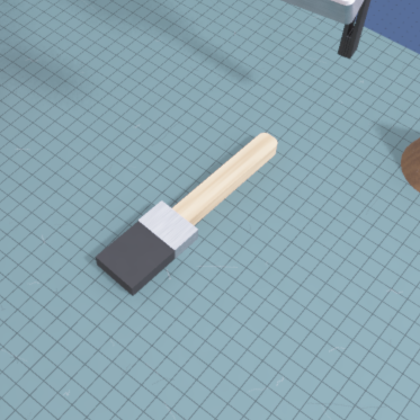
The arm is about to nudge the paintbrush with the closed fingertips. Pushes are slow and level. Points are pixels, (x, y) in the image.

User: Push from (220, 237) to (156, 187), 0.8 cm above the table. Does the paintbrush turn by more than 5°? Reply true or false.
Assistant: true
